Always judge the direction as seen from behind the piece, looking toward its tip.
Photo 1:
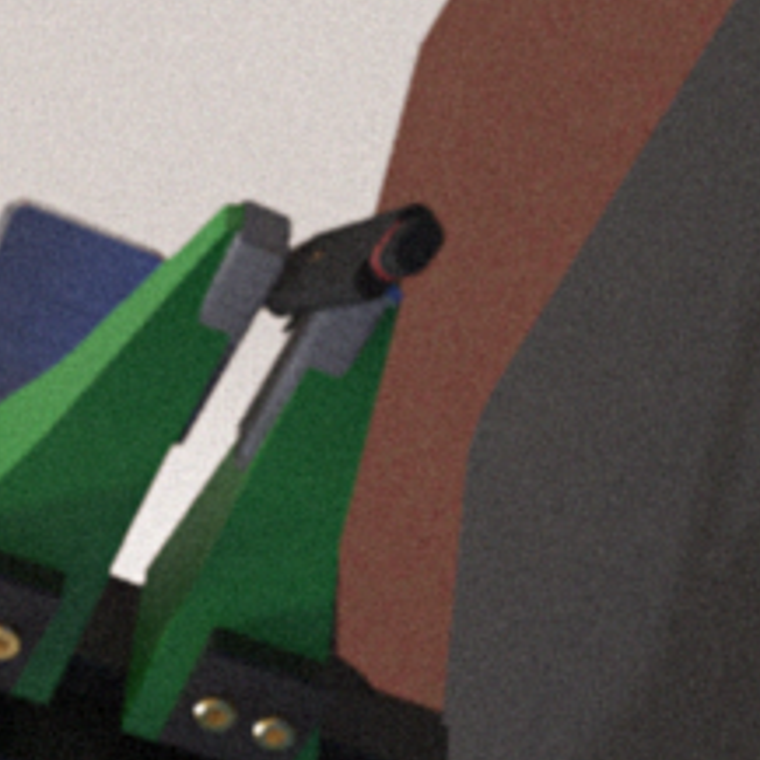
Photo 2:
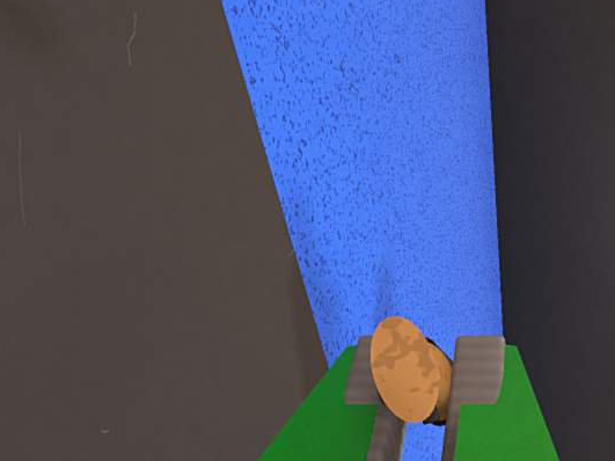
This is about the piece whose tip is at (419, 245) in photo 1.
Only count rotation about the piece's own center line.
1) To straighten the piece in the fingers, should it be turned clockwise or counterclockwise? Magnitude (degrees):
17° clockwise
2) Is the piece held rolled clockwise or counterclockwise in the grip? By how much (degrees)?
17° counterclockwise
